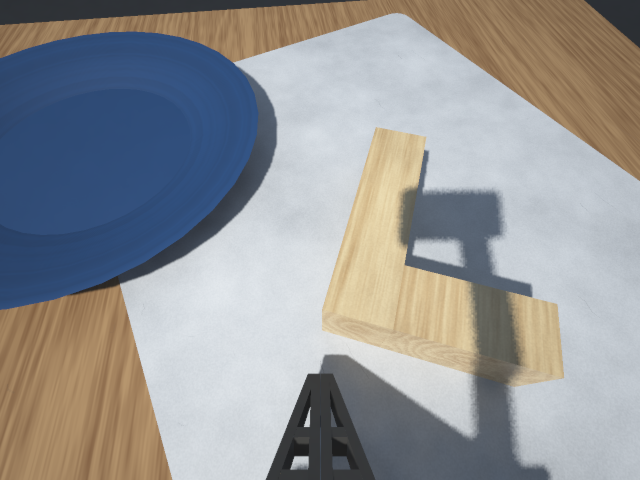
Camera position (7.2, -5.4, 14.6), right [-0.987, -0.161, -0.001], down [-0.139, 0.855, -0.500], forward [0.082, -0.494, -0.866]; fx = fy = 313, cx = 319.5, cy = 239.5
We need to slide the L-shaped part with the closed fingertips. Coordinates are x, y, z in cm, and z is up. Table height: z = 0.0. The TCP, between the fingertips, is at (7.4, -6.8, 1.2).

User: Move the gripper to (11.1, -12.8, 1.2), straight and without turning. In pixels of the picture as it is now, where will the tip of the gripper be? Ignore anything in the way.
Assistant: (265, 236)

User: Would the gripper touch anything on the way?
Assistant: No

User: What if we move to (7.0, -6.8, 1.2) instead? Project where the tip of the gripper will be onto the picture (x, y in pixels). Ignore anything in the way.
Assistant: (330, 382)

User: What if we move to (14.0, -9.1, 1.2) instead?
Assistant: (182, 298)

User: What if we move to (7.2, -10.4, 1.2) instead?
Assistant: (337, 293)

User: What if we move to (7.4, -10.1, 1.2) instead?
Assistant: (332, 298)

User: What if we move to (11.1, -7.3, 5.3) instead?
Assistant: (198, 324)

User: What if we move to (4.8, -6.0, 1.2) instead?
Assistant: (384, 415)

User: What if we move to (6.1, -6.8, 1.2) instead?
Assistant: (352, 384)
